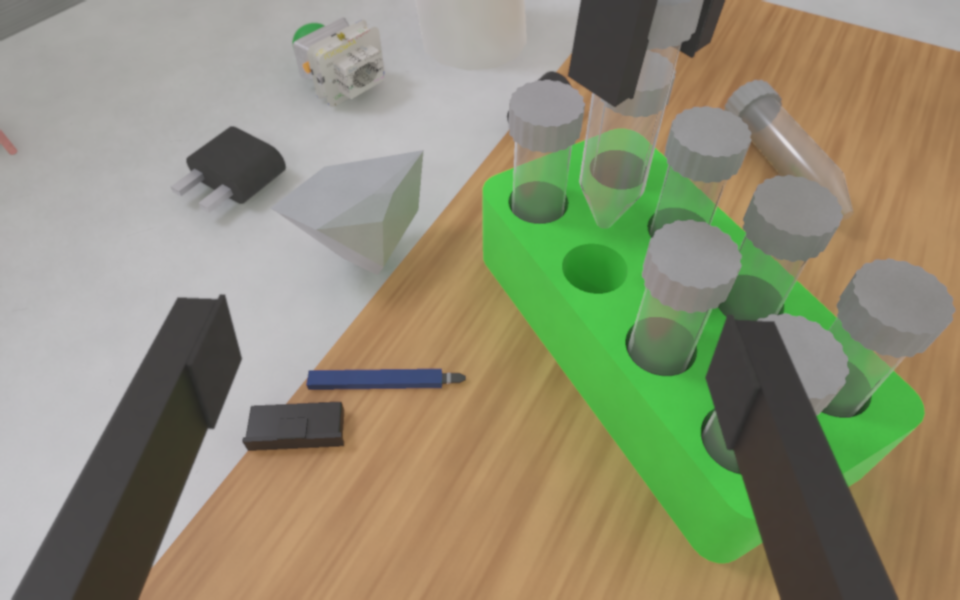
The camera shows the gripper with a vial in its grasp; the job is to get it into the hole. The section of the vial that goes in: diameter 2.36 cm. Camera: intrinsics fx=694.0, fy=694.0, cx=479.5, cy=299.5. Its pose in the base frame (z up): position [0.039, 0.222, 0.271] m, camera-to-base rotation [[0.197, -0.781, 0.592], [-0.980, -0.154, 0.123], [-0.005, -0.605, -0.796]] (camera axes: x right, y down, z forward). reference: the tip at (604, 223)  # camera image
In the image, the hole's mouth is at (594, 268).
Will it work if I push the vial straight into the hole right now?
Yes. It's lined up and straight, so guide it straight in.
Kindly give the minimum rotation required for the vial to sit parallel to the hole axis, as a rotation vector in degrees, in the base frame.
[0, 0, 0]
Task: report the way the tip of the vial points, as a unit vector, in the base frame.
[0.00, 0.00, -1.00]
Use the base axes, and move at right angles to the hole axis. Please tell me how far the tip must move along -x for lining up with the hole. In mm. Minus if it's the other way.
0
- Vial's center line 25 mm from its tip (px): (613, 174)
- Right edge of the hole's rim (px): (627, 274)
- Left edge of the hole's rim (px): (562, 262)
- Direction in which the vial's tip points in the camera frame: [0.00, 0.60, 0.80]
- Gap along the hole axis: 27 mm
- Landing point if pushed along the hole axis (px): (595, 268)
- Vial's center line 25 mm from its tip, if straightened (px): (613, 174)
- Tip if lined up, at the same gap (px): (603, 222)
